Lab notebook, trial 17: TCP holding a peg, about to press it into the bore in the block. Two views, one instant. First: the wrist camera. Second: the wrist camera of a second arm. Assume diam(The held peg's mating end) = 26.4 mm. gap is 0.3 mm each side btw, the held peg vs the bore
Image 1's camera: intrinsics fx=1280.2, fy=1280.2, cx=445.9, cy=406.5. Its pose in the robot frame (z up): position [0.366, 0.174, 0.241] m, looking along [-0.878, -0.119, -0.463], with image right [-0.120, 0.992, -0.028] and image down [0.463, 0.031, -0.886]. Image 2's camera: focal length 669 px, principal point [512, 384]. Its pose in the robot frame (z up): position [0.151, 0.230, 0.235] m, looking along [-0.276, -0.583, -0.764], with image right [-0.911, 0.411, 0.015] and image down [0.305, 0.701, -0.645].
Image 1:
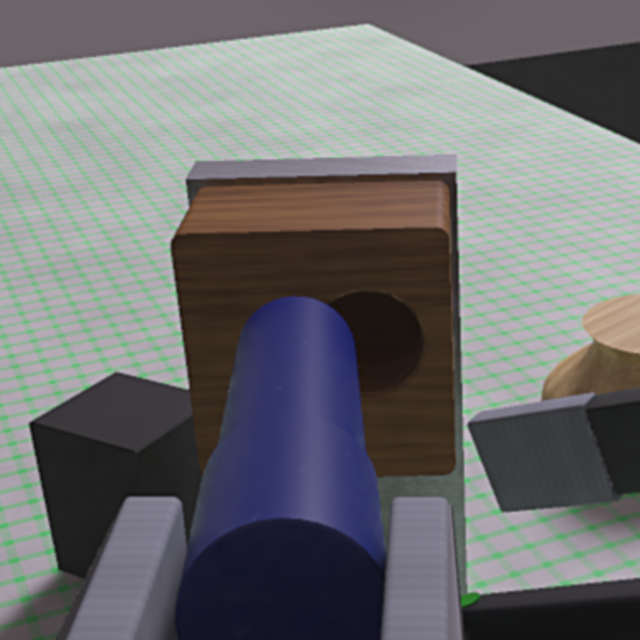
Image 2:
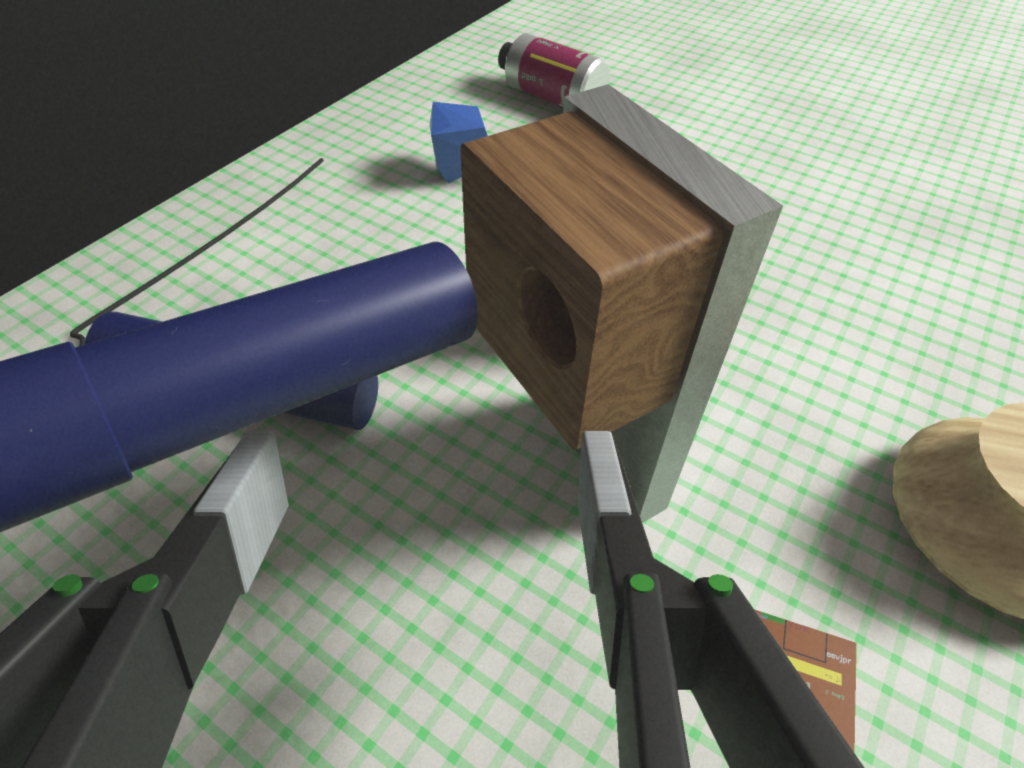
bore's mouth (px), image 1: [367, 344]
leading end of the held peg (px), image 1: [296, 353]
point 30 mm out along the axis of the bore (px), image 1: [360, 401]
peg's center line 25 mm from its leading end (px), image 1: [294, 388]
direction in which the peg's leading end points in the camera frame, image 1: [-0.10, -0.33, 0.94]
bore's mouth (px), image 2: [544, 319]
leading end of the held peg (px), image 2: [447, 292]
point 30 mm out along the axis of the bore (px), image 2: [444, 361]
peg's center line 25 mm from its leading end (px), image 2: [360, 322]
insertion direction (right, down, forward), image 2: [0.86, -0.39, 0.34]
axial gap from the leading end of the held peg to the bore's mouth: 20.8 mm
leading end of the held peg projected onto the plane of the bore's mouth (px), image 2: [516, 265]
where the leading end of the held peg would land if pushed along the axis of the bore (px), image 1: [305, 316]
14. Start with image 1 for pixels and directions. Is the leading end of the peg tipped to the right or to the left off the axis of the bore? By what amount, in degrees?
4° left
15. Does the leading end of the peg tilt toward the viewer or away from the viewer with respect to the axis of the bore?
away
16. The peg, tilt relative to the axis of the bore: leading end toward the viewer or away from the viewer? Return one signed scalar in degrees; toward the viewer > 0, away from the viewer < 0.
-9
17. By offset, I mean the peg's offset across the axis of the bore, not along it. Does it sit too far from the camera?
No.
